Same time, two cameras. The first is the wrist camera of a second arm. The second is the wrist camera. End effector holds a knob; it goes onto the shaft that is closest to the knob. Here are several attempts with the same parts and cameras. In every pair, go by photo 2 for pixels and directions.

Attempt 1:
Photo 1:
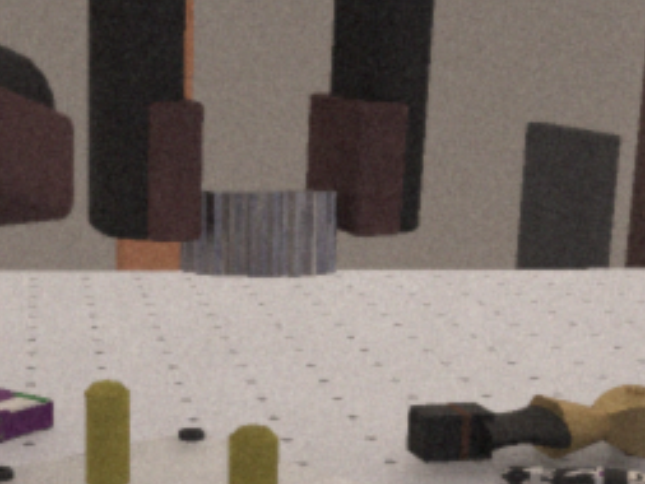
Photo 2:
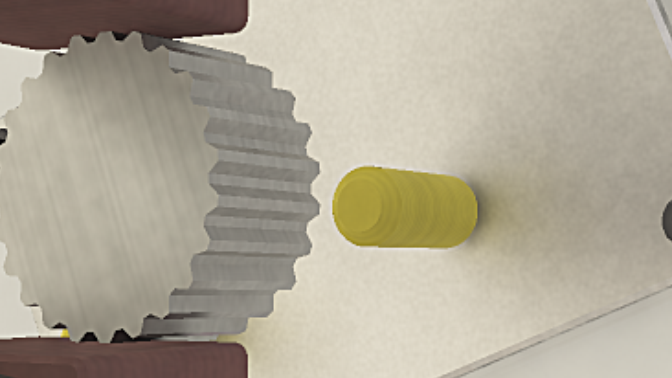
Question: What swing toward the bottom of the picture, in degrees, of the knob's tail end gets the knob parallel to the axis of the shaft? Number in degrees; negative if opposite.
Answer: 1
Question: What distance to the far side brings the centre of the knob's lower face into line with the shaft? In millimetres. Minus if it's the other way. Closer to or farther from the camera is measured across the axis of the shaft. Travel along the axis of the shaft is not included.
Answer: 0.0
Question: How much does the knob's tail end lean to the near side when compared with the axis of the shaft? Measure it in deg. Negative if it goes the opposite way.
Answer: -4
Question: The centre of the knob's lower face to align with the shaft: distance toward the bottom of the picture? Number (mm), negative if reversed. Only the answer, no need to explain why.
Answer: 0.0
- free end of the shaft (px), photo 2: (359, 206)
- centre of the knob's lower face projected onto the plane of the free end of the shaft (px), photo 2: (359, 206)

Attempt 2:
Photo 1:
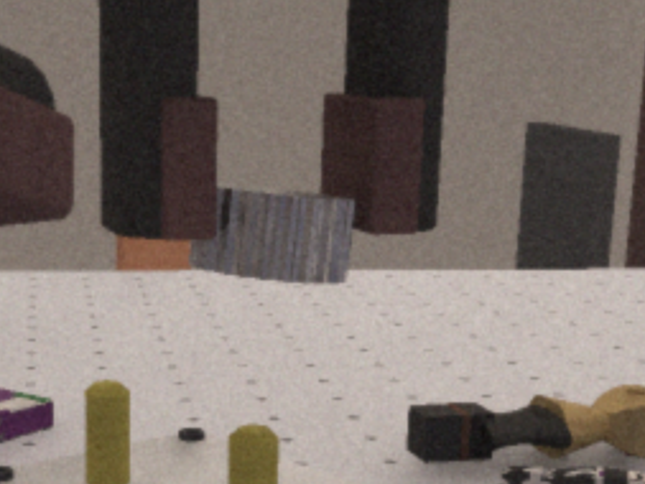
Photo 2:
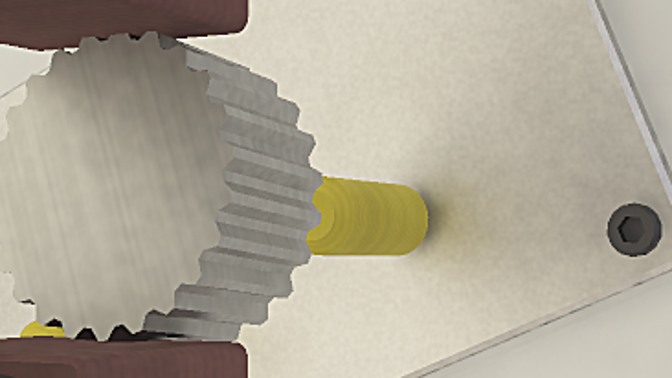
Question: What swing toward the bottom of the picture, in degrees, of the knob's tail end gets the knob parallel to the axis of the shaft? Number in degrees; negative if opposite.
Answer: 6
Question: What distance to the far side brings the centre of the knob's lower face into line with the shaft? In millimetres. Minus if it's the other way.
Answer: 4.6
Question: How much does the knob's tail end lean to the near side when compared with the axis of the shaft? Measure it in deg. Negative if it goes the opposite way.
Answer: -2
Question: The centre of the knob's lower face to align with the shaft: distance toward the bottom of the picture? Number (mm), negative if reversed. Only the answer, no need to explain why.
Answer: 0.4
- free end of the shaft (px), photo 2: (312, 215)
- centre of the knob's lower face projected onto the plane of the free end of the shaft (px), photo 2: (349, 213)

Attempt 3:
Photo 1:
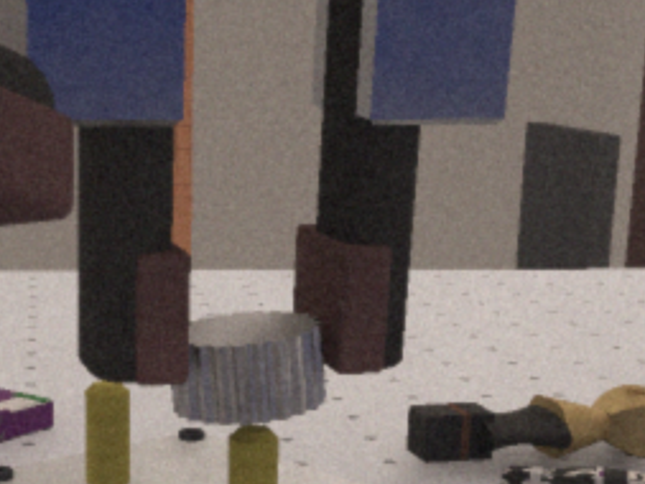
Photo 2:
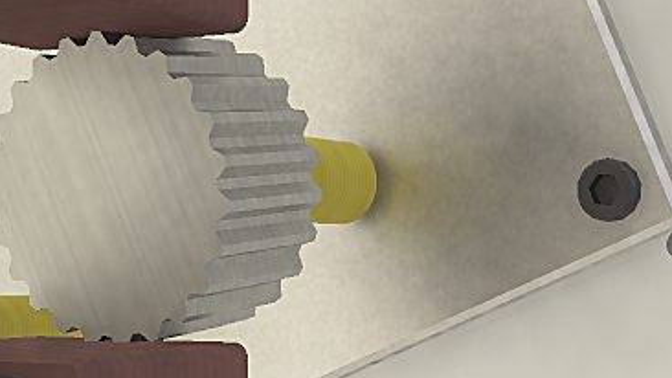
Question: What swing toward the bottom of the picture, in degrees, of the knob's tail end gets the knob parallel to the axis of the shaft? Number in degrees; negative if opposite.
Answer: -6
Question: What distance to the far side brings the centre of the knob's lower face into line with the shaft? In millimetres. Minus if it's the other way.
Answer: 1.0
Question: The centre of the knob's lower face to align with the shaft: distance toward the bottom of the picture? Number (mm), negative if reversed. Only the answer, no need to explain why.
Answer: -1.1
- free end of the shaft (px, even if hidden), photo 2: (226, 172)
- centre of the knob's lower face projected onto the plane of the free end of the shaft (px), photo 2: (233, 185)

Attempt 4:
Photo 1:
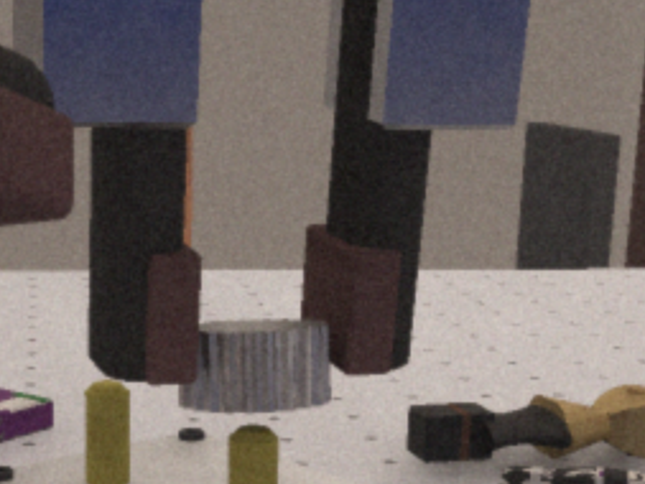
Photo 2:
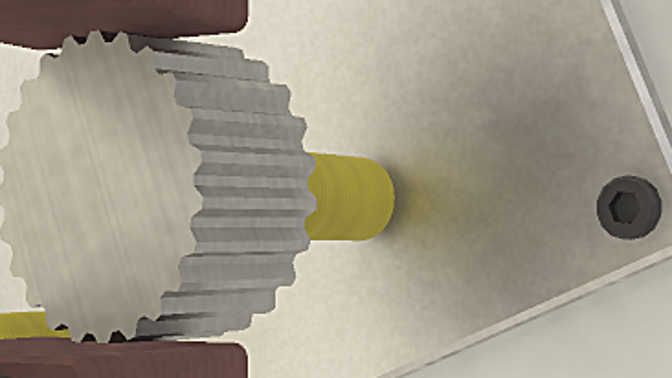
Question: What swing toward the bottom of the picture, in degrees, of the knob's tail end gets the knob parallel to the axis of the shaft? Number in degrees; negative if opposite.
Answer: -1
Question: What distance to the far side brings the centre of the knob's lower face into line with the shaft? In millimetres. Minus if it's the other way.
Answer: 0.0
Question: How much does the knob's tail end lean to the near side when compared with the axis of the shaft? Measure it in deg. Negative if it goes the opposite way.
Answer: -6
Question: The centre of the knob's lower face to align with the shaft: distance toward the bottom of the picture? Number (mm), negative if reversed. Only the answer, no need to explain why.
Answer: 0.0
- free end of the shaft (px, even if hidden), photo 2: (240, 192)
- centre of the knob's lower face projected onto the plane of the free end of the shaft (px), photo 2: (240, 192)
